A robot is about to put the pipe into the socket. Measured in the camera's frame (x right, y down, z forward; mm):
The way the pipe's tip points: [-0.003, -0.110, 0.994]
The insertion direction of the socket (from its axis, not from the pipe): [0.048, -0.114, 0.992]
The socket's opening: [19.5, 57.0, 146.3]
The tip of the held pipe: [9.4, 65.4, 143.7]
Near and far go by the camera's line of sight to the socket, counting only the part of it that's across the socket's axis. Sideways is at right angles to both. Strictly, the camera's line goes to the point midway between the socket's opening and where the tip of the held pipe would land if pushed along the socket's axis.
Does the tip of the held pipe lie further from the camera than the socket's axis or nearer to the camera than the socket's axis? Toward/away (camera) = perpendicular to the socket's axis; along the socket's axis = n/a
further
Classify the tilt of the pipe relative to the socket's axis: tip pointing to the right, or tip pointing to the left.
left
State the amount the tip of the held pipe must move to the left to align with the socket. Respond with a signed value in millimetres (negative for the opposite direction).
-10.7
